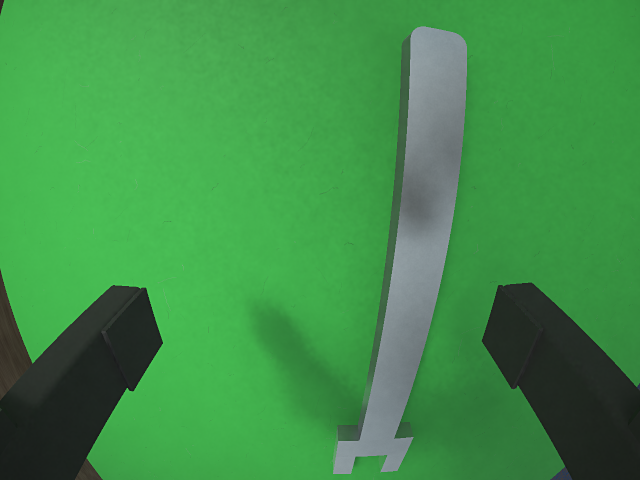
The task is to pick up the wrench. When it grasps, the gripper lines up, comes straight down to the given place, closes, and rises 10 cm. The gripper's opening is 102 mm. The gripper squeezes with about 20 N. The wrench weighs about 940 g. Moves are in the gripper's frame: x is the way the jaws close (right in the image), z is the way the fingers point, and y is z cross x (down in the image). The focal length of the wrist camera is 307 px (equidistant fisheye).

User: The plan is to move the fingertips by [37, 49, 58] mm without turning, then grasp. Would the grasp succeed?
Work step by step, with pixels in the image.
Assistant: Open fingertips: [296, 333] and [478, 324]
Their height above the table: 7 mm
Way in: clear.
The fingers overlap it by 7 mm from their tips.
Width at the pads: 24 mm
Once gripped, the pads press on it head-on.
Weight: about 940 g
Center of mass: [395, 355], 17 mm horizontally from the middle of where it's gripped
The pads can hold that.
Answer: Yes

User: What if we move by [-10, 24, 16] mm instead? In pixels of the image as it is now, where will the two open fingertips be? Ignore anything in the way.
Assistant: [167, 342] and [432, 345]

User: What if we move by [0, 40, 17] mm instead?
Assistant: [199, 372] and [445, 371]

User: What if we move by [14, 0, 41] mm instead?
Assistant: [230, 261] and [473, 258]

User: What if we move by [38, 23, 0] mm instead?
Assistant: [282, 380] and [551, 353]

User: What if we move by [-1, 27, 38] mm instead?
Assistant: [205, 318] and [433, 317]

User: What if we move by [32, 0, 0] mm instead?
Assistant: [253, 322] and [560, 304]

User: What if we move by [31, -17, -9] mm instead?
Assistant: [234, 287] and [591, 273]

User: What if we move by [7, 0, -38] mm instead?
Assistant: [112, 414] and [574, 397]
